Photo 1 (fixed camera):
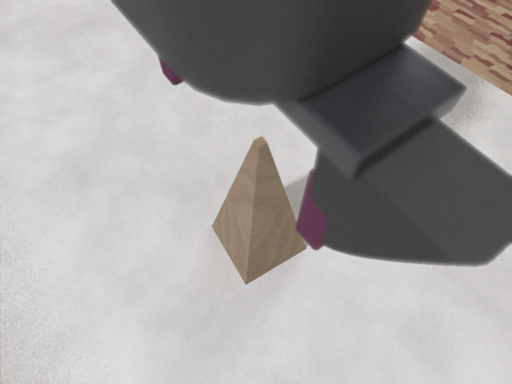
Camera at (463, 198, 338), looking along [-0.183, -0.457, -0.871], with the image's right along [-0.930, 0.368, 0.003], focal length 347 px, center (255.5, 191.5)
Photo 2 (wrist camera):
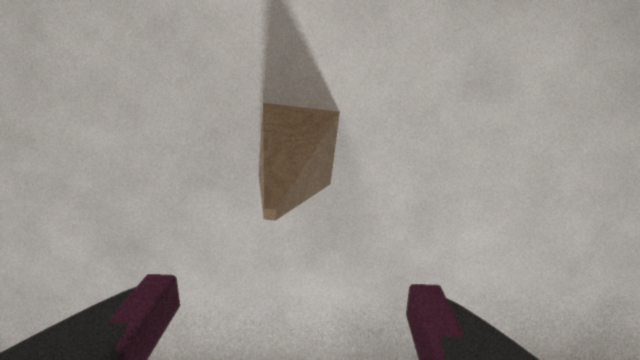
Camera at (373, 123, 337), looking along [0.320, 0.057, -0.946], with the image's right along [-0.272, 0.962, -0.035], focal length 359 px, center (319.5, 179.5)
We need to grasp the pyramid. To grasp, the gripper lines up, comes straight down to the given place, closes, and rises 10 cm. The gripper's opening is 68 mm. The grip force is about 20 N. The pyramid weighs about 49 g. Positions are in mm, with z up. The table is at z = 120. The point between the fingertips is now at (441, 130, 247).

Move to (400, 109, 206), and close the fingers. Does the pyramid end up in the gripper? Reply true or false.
false

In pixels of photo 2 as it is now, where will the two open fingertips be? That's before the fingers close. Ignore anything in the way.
(182, 117) and (367, 121)

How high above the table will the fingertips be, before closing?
86 mm

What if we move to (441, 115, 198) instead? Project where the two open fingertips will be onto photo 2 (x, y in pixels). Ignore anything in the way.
(190, 211) and (350, 216)

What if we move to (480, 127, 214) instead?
(190, 315) and (351, 322)
